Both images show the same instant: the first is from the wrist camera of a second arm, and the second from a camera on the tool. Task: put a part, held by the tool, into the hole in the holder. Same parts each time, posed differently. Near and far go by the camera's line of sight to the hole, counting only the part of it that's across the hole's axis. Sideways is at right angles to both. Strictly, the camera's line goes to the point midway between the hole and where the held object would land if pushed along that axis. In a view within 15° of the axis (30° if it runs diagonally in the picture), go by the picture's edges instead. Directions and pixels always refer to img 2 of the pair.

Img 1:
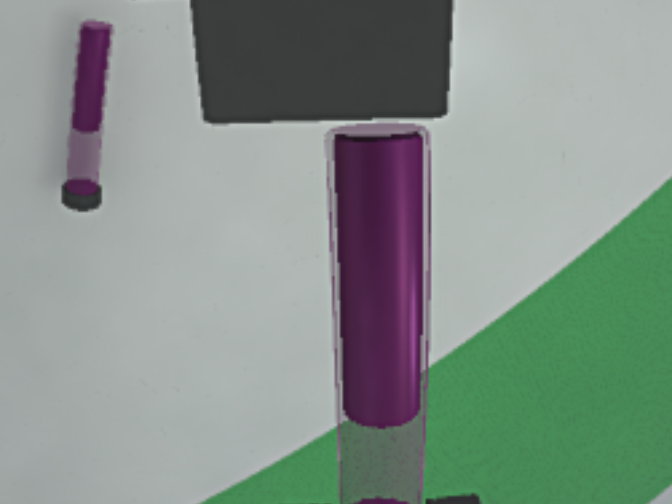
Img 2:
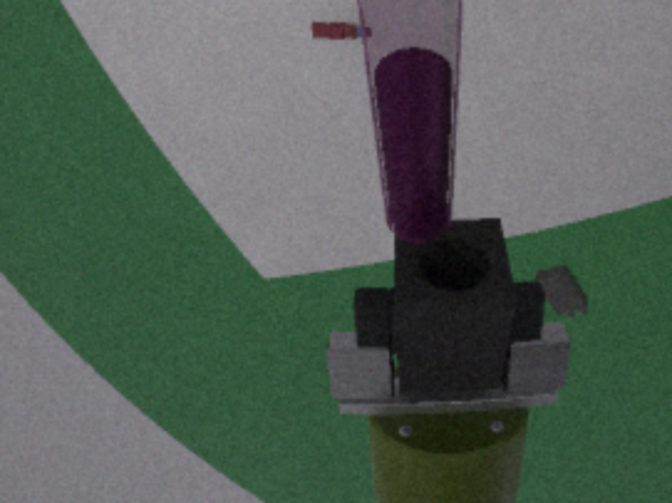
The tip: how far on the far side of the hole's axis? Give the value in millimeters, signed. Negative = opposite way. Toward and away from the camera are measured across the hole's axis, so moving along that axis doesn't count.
7

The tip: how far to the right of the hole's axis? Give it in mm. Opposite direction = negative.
-12

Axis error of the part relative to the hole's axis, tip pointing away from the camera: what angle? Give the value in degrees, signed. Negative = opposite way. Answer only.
18

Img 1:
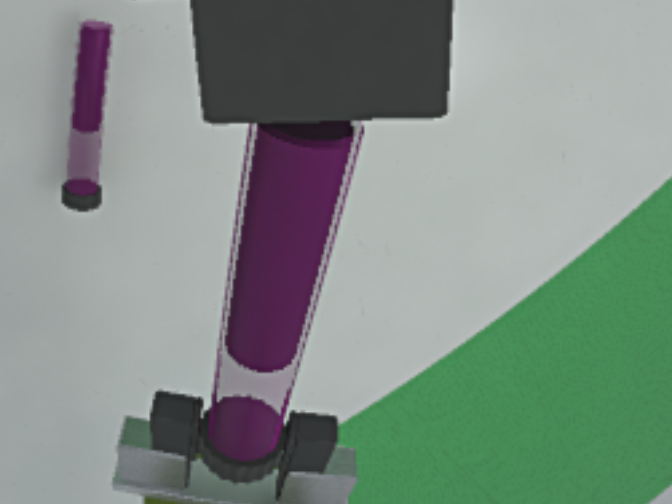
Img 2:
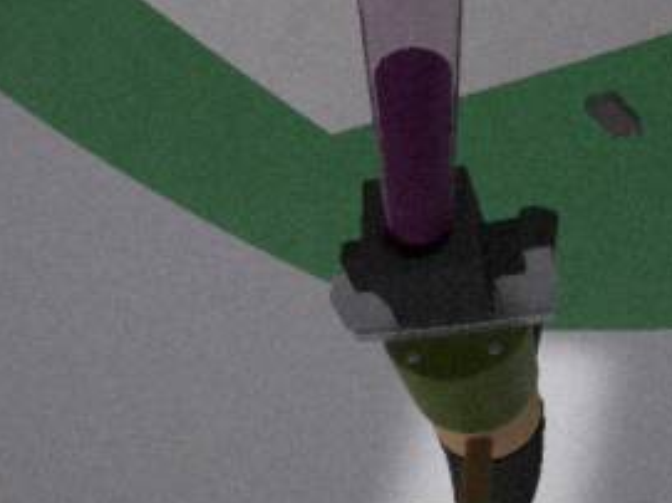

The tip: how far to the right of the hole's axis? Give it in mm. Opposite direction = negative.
2

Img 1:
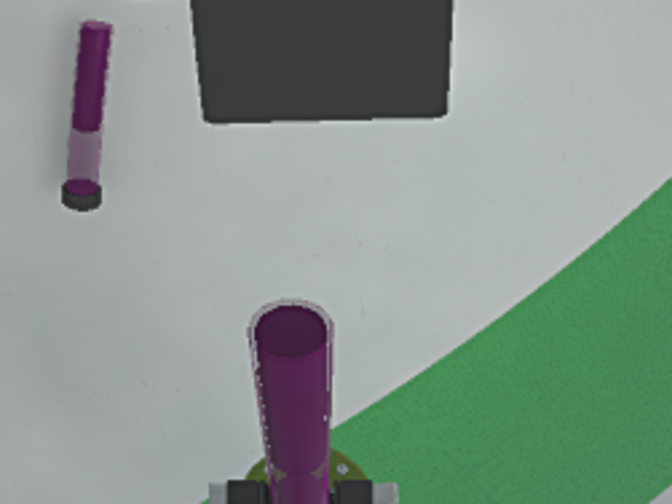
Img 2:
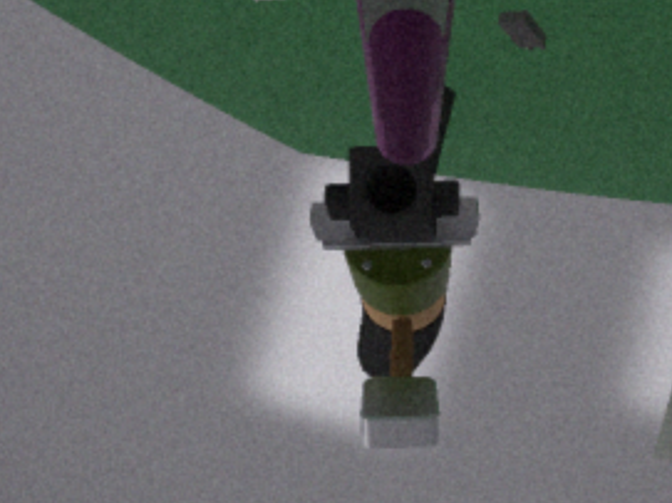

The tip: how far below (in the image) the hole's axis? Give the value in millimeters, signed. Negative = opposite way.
-6

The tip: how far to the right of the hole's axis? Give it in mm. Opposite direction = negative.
9

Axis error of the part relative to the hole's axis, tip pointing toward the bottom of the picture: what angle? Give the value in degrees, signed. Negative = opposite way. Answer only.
6

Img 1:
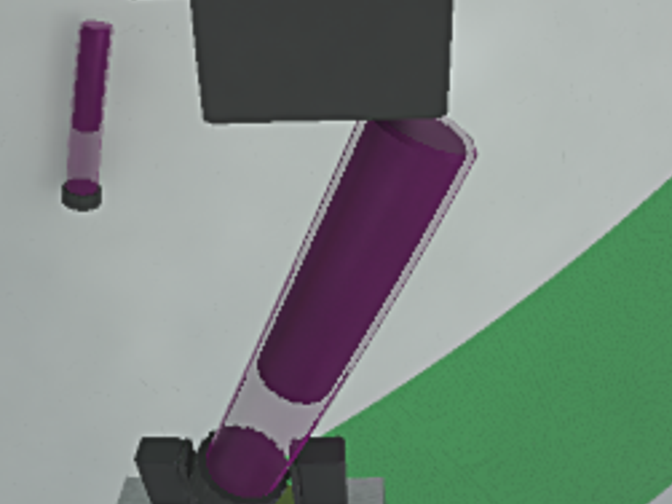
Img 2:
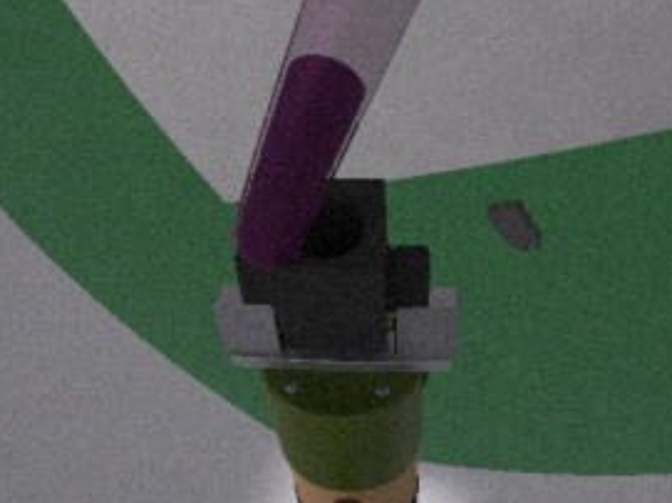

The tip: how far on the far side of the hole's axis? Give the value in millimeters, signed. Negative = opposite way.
-4

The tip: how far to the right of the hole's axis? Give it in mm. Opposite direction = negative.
-20

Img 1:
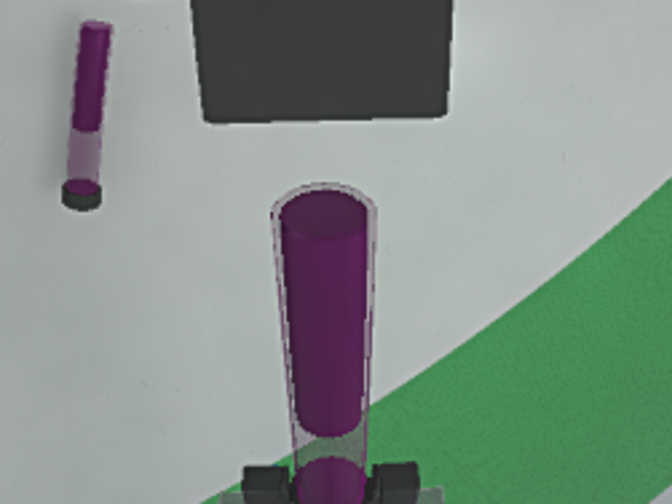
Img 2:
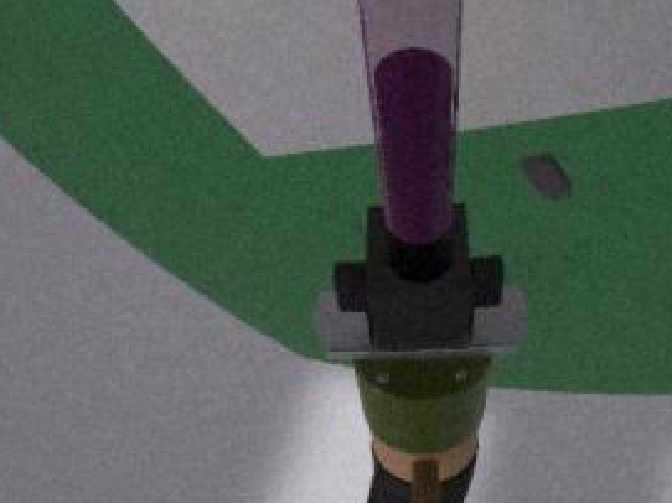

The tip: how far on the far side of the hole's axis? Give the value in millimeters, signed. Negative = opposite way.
0

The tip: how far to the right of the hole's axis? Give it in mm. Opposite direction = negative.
0

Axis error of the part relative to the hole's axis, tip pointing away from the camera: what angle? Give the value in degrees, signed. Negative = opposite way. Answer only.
0
